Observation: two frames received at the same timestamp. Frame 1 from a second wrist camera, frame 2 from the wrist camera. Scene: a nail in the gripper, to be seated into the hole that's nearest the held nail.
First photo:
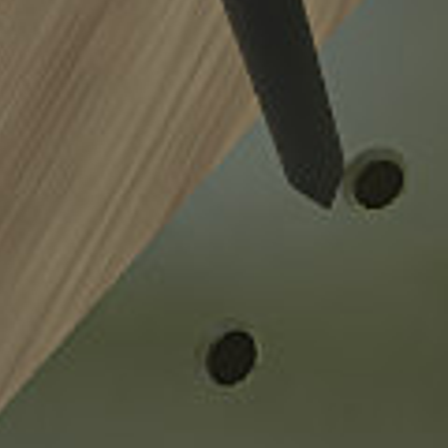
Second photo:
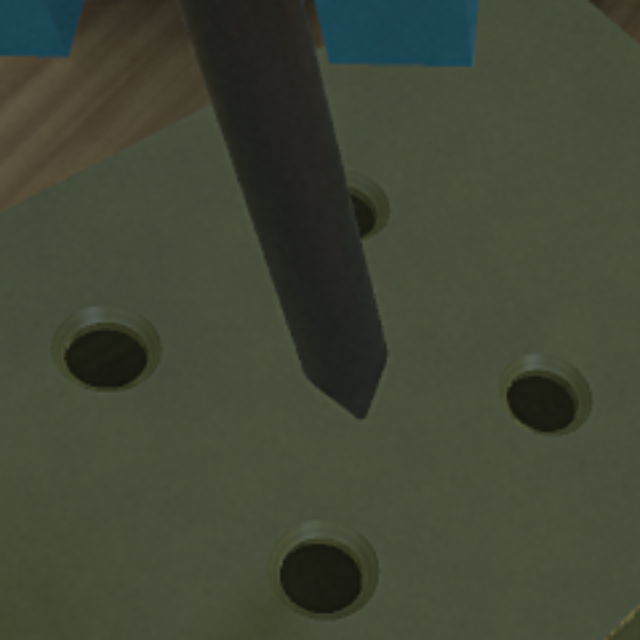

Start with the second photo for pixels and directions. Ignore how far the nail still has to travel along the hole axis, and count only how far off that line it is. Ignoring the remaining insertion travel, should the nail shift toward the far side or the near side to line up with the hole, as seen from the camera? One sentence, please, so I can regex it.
It should shift toward the near side.
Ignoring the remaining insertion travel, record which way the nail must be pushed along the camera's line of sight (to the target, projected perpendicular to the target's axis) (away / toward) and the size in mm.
Toward, 6 mm
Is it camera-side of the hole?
No.
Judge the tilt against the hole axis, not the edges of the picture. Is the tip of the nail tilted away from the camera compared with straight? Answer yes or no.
yes
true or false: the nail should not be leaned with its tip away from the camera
true
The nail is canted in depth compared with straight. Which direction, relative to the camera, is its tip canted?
Away from the camera
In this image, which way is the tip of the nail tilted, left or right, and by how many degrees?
Right, 15 degrees
